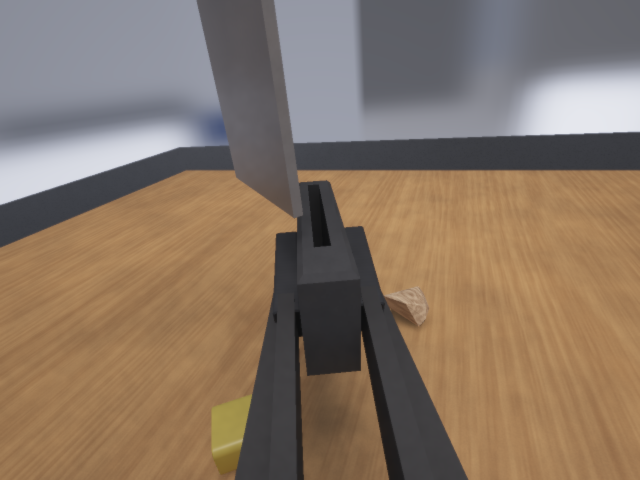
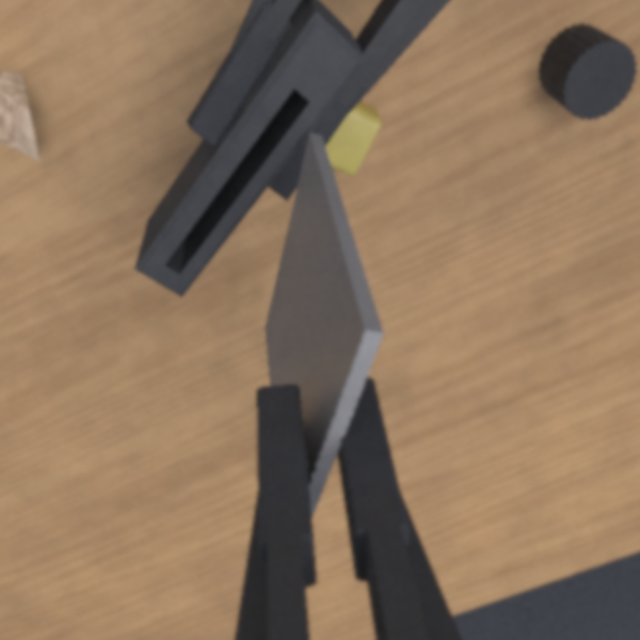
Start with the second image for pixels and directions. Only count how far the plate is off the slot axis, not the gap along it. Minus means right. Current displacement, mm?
-16.4 mm
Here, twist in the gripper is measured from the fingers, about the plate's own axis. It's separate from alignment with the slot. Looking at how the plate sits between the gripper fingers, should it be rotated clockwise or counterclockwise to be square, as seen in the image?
Counterclockwise
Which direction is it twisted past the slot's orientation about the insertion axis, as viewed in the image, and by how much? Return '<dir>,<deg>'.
counterclockwise,26
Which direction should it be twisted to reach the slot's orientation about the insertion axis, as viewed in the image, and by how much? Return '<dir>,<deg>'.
clockwise,26
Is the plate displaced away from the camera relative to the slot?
Yes
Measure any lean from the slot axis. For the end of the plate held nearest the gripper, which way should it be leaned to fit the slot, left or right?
left
